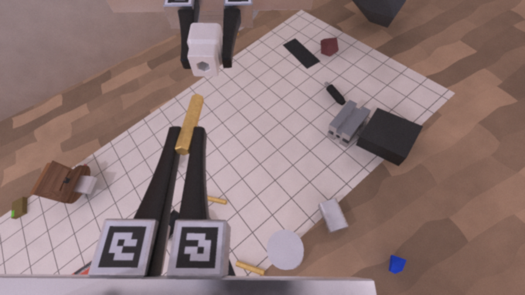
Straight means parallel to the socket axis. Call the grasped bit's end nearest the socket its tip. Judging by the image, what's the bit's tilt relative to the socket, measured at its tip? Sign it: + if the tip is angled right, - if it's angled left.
5°
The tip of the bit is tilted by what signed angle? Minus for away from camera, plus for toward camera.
-11°
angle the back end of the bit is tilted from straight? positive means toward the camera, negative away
+11°
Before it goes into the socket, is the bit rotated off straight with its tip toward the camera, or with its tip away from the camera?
It's rotated with its tip away from the camera.
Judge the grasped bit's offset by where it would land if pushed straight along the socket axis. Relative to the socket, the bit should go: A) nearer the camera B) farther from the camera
A
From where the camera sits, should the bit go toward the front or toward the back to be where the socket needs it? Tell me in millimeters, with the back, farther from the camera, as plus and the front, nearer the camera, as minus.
-3.2 mm
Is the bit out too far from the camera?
Yes
